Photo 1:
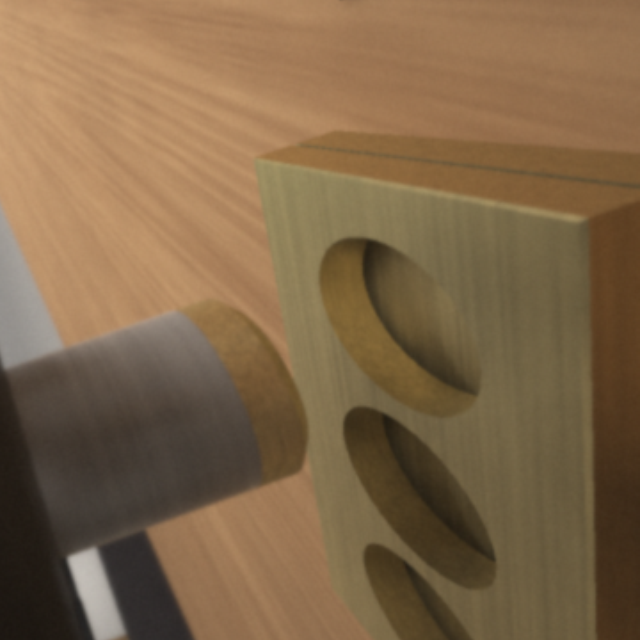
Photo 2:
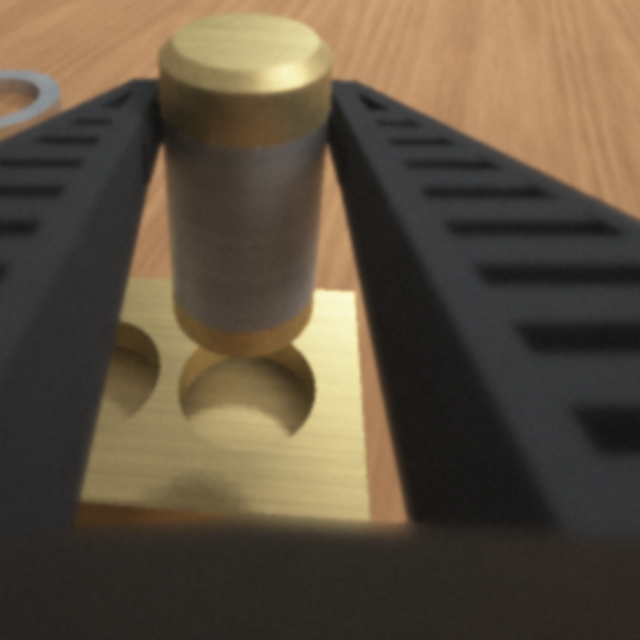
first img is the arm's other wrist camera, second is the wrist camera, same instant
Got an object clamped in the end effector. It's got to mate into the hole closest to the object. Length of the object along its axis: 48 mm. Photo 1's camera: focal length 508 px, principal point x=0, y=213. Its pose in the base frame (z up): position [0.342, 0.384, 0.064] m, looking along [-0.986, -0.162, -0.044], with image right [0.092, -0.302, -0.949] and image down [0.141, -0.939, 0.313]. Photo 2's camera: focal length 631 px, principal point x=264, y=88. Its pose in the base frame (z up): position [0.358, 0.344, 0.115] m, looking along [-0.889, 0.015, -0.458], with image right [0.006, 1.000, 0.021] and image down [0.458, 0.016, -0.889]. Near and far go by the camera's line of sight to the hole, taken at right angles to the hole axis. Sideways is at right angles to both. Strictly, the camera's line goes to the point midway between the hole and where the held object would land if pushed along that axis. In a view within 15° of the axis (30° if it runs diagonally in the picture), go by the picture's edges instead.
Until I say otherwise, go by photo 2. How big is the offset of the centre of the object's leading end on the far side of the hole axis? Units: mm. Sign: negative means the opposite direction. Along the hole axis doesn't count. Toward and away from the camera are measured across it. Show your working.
Photo 2: leading end at x=243, y=307, hole at x=247, y=384
Photo 1: leading end at x=257, y=376, hole at x=386, y=323
Let g be the gap along the axis, d the offset away from photo 2's camera, and s the offset to the right in photo 2
s ≈ -0.8 mm
In photo 2 it looks 11.4 mm out along the axis: 0.61 g + 0.79 d = 11.4
In photo 1 it looks 16.2 mm out along the axis: 0.84 g + 0.46 d - 0.3 s = 16.2
Solving: g = 19.2 mm, d = -0.4 mm
Answer: -0.4

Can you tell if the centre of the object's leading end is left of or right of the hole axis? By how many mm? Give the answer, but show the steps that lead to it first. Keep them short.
Leading end at x=243, y=307, hole at x=247, y=384
Gap along the axis ≈ 19.3 mm
Pushed straight in, it lands at x=243, y=386
Its miss has a component of 4.2 px left
Scale that way ≈ 5.58 px/mm
Offset = 4.2 / 5.58 = 0.8 mm
Answer: Left, 0.8 mm
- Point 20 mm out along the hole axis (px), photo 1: x=249, y=372
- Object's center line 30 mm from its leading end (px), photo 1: x=43, y=452
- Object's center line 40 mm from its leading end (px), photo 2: x=245, y=93
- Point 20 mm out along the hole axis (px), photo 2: x=248, y=302
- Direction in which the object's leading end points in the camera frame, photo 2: [-0.02, 0.89, 0.46]
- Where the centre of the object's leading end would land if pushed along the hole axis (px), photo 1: x=390, y=330
